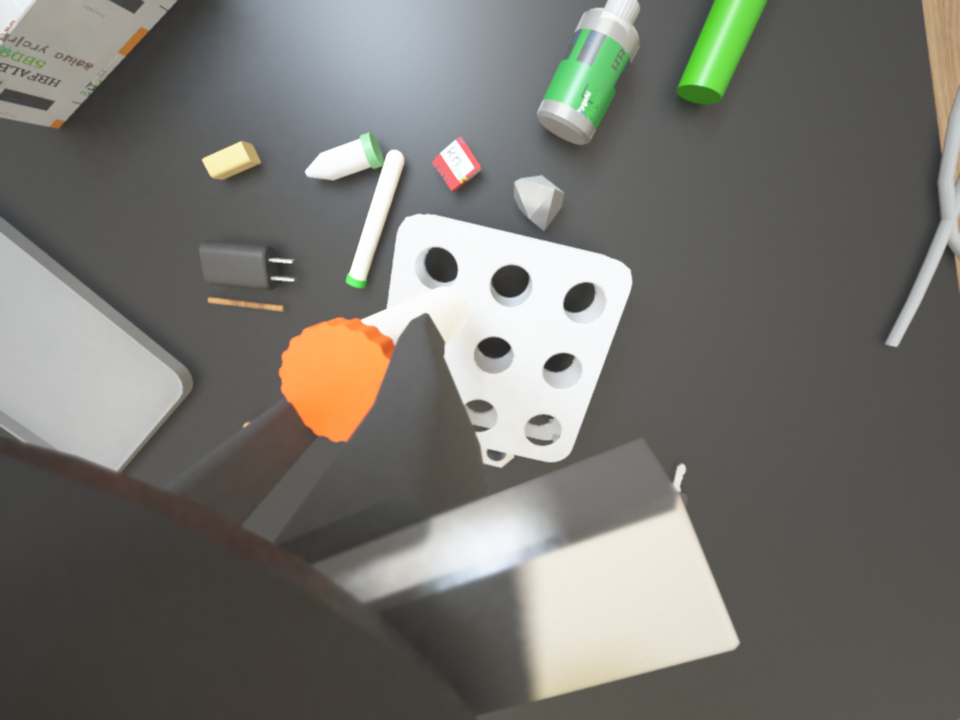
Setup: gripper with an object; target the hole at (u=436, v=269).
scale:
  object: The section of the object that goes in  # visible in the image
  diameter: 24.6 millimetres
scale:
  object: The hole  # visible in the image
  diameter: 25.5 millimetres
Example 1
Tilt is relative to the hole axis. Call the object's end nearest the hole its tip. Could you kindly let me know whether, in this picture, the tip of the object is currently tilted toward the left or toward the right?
The tip is tilted toward the right.
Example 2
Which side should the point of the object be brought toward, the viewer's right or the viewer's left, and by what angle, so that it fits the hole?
The viewer's left, 5°
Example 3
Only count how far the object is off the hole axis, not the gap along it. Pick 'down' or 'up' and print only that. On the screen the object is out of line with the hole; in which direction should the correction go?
up
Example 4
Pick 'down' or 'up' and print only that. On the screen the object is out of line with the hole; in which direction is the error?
down
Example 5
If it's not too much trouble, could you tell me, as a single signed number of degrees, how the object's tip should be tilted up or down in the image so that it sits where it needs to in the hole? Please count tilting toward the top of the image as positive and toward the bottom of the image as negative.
+4°
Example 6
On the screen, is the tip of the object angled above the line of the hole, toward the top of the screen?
No
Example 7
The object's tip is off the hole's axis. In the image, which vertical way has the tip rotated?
Down
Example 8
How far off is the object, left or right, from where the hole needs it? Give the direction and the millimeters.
9 mm right
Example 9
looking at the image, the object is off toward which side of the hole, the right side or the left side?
the right side
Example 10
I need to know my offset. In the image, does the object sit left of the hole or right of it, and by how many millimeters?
Right of it, 9 mm
